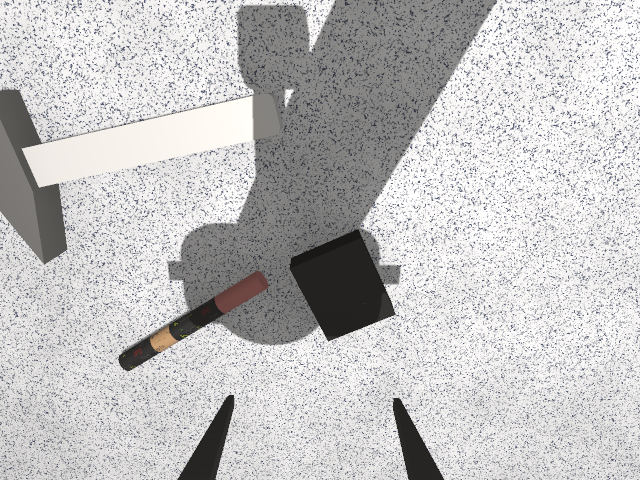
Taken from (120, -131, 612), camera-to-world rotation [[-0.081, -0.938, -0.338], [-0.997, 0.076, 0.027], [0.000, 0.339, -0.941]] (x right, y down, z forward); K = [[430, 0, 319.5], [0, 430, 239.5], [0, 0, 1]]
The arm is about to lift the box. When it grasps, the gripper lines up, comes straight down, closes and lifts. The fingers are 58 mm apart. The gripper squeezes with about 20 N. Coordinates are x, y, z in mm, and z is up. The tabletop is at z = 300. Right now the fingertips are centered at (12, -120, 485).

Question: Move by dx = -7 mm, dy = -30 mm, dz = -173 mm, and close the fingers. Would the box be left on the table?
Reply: Yes.

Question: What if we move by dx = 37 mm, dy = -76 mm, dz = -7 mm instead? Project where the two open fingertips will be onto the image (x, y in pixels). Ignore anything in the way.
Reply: (440, 285) and (606, 288)

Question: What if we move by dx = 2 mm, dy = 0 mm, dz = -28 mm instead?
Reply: (245, 350) and (382, 352)

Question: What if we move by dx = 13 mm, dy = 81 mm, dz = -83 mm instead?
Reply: (111, 284) and (218, 286)

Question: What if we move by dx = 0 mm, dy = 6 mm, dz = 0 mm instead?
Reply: (217, 400) and (376, 403)

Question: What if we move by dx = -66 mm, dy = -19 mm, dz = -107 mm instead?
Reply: (308, 367) and (397, 368)
